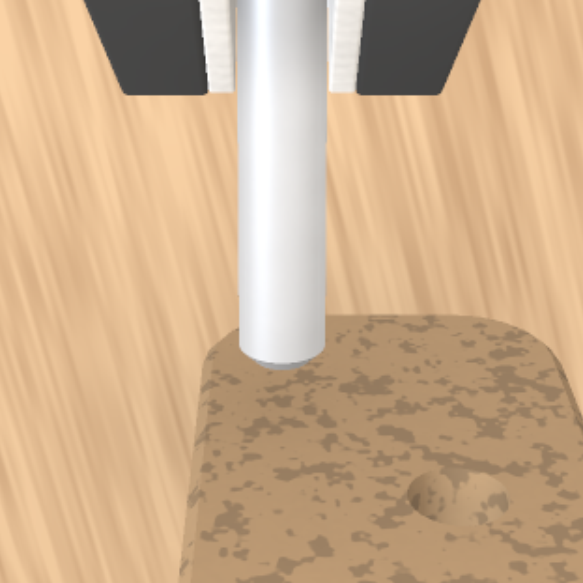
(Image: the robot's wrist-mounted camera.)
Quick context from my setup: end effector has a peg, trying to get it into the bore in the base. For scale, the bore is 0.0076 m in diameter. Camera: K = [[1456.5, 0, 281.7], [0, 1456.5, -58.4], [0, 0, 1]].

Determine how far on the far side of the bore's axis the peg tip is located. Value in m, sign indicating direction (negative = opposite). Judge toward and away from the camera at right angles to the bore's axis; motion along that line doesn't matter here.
0.0135

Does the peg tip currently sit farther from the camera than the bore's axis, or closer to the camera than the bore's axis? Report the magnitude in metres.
0.0135 m farther

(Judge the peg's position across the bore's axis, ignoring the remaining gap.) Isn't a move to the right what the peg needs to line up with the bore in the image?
Yes

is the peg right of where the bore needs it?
no

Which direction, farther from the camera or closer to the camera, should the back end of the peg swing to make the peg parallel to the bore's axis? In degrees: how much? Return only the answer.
0 degrees

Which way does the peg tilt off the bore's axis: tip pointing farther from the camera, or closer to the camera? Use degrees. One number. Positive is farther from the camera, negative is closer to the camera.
0
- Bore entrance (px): (458, 496)
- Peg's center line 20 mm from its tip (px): (282, 124)
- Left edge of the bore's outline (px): (407, 494)
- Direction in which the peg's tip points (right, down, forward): [0.00, 0.98, 0.19]
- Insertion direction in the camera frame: [0.00, 0.98, 0.19]
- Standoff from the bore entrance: 0.0037 m
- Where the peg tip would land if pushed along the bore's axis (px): (282, 398)
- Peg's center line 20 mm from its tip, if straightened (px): (282, 124)
